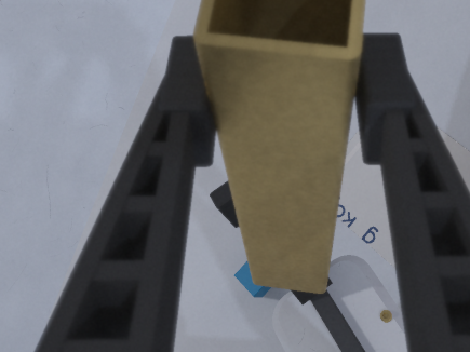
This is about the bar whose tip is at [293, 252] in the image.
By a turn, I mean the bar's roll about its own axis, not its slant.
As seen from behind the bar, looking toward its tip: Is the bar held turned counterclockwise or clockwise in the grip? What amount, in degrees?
clockwise, 8°
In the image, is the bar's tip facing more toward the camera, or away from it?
away
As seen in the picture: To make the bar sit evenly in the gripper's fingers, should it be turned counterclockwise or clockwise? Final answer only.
counterclockwise
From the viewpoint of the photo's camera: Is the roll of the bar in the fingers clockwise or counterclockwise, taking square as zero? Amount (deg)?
clockwise, 8°
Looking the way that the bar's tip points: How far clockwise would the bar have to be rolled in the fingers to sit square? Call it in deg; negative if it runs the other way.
-8
